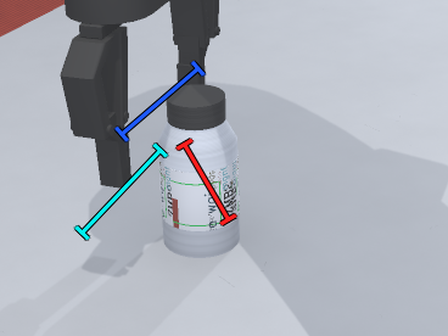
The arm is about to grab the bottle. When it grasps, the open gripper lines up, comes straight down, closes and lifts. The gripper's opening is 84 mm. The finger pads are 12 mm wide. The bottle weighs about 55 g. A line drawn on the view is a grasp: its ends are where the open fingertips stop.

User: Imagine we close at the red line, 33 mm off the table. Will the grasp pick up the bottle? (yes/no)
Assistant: yes
